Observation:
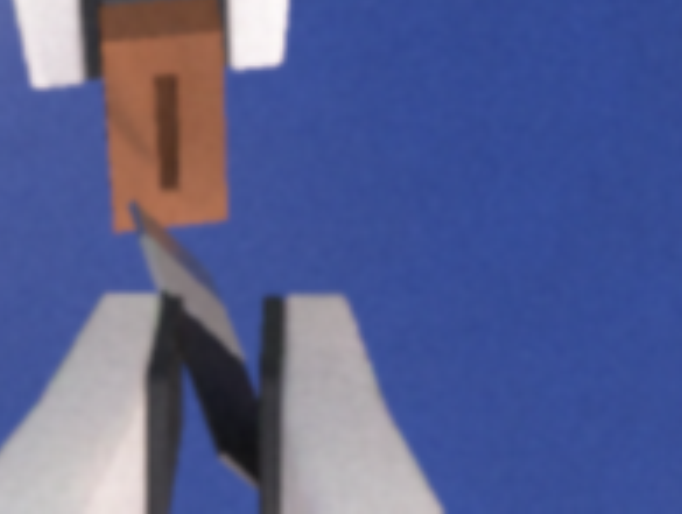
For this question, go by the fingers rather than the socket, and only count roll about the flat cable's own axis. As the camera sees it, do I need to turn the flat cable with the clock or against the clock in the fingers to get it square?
with
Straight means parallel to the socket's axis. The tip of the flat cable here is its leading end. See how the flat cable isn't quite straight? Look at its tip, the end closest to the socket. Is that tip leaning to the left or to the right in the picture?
Left
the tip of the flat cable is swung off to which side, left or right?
left
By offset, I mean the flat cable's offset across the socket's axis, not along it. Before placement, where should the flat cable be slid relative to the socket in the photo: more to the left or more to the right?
It should be slid more to the right.
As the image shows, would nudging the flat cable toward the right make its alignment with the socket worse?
No
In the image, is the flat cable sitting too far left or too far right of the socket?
Left
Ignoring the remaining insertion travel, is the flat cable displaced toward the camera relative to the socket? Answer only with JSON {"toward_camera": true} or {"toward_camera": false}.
{"toward_camera": false}
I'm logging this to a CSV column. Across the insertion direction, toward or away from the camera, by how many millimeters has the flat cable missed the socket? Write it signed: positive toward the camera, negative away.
-4.8
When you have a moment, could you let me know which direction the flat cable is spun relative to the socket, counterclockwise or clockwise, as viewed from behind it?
Counterclockwise
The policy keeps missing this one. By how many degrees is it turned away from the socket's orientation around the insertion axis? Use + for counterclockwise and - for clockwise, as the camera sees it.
32°
